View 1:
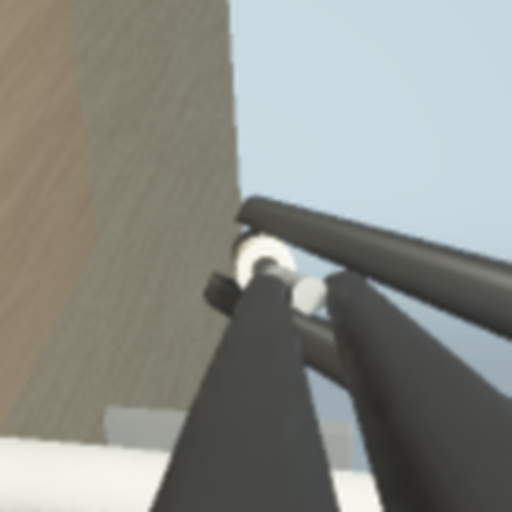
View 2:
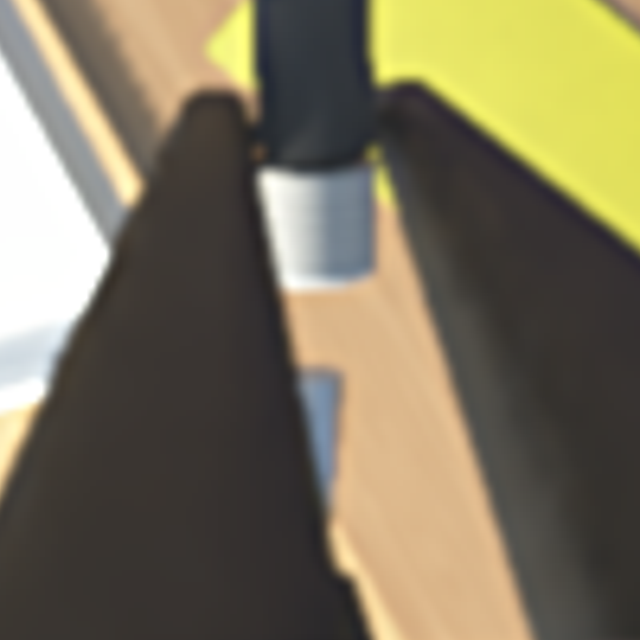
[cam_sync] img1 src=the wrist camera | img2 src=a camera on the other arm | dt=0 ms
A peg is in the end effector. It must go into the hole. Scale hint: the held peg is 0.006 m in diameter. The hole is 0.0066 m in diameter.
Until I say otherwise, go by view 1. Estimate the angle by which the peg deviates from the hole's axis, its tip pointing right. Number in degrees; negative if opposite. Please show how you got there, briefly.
Tip at (276, 279)
20 mm back along its center line: (297, 289)
If it were straight, that would be at (285, 297)
The difference has a component of 12.5 px right
At about 5.66 px/mm, that's 12.5 / 5.66 = 2.2 mm
Its rear end leans asin(2.2 / 20) = 6° that way, so its tip points left
Answer: -6

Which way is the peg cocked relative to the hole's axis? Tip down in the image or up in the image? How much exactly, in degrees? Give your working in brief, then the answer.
Tip at (276, 279)
20 mm back along its center line: (297, 289)
If it were straight, that would be at (285, 297)
The difference has a component of 7.3 px up in the image
At about 5.6 px/mm, that's 7.3 / 5.6 = 1.3 mm
Its rear end leans asin(1.3 / 20) = 4° that way, so its tip points down in the image
Answer: down, 4°
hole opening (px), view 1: (265, 271)
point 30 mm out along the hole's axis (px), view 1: (277, 296)
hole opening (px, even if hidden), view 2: (316, 270)
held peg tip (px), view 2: (315, 372)
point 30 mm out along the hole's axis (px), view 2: (321, 558)
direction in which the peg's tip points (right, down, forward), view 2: [0.07, -0.99, -0.10]
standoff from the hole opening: 9.9 mm
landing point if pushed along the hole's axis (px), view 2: (314, 274)
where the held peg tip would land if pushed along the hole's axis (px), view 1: (272, 272)
